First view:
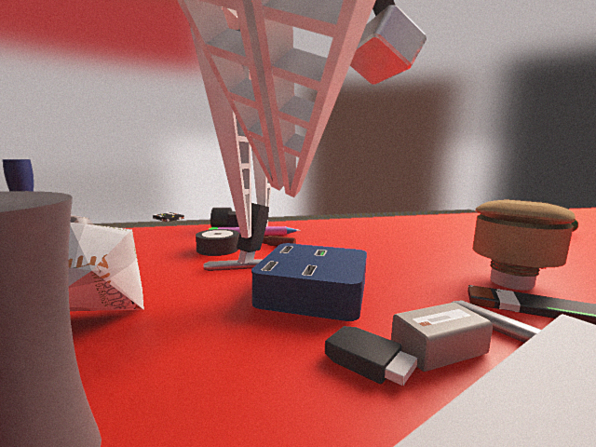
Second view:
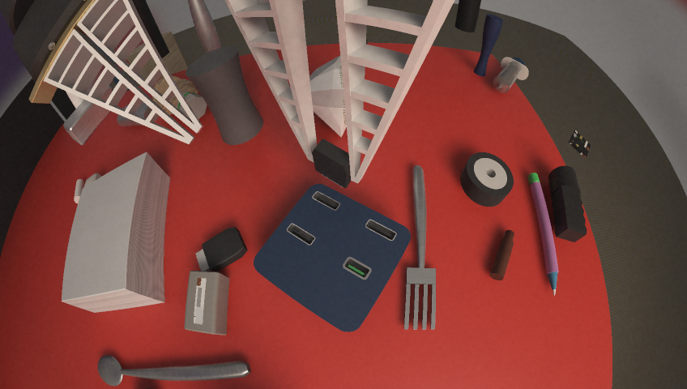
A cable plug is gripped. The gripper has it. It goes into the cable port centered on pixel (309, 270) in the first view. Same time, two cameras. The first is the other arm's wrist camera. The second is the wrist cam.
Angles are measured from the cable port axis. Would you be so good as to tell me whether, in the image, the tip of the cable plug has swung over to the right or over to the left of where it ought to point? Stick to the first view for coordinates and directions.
It has swung 14° over to the left.
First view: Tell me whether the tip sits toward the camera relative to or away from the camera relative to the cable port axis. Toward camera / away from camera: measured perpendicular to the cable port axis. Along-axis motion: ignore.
Away
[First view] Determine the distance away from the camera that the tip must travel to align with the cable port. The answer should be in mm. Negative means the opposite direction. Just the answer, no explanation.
-9
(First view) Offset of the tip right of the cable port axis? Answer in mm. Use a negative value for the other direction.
-40
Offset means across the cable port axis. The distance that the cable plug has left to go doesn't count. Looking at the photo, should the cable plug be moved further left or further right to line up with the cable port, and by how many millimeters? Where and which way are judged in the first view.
Further right, 40 mm
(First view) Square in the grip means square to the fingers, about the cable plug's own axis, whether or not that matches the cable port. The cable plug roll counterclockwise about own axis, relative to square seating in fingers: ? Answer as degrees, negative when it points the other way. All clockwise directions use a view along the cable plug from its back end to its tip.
-1
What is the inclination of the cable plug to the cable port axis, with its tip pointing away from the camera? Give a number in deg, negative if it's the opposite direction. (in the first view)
-9
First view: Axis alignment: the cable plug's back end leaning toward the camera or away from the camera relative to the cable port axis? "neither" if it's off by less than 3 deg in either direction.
Away
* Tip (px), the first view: (245, 261)
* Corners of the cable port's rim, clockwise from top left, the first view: (308, 265), (316, 266), (310, 275), (302, 274)
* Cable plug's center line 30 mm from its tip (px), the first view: (256, 216)
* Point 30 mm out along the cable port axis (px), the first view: (310, 222)
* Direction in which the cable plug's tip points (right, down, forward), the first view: [-0.24, 0.97, 0.03]
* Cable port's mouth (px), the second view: (300, 234)
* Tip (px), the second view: (334, 178)
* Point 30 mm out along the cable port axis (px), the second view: (287, 209)
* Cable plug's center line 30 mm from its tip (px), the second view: (333, 158)
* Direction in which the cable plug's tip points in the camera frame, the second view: [-0.03, 0.28, 0.96]
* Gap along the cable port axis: 2 mm
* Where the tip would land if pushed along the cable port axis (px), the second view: (334, 180)
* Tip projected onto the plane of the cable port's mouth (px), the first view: (245, 265)
